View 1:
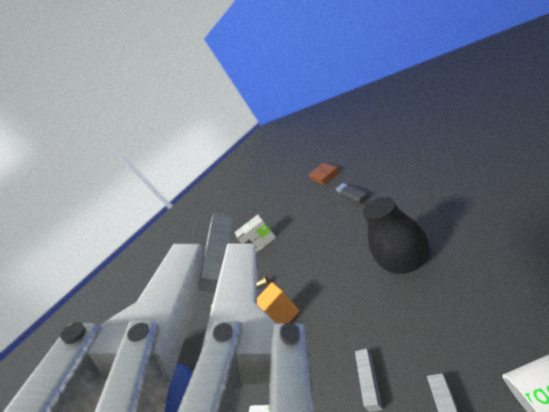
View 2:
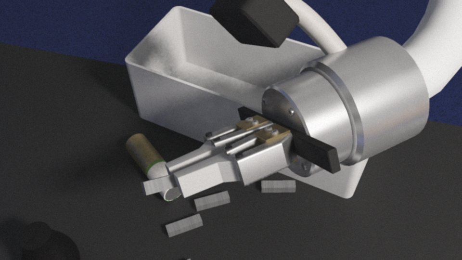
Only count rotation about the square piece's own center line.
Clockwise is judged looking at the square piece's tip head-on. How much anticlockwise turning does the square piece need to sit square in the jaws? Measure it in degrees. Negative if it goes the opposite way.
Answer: -19
